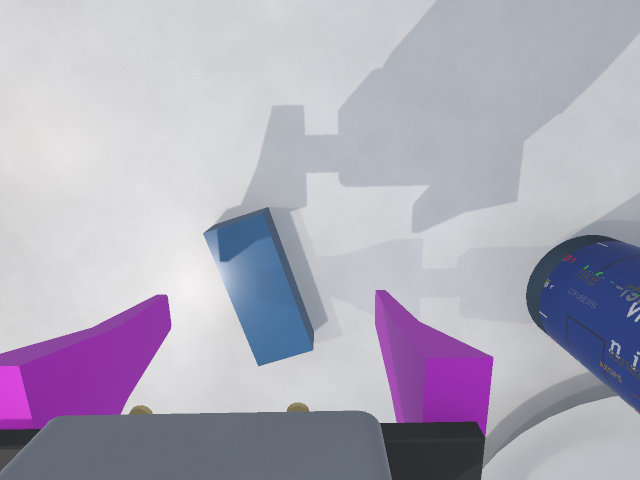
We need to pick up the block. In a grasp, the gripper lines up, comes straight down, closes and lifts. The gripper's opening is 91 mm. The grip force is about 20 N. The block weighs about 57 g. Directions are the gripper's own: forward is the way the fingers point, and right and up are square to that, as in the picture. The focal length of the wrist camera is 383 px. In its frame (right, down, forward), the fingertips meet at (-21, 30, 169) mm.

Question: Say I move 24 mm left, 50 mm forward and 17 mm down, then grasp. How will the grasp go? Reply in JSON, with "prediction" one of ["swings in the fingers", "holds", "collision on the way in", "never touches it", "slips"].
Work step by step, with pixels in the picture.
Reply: Open fingertips: (164, 301) and (321, 298)
Their height above the table: 15 mm
Way in: clear.
The fingers overlap it by 7 mm from their tips.
Width at the pads: 35 mm
Once gripped, the pads press on it about 5° from head-on.
Weight: about 57 g
Center of mass: (263, 286), 6 mm horizontally from the middle of where it's gripped
The pads can hold that.
Answer: {"prediction": "holds"}

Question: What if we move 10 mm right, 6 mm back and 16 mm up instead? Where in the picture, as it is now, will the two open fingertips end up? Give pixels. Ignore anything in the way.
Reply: (184, 281) and (402, 276)

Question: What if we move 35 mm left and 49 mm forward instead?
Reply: (141, 274) and (301, 271)

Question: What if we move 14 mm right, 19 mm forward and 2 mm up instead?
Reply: (212, 289) and (399, 285)
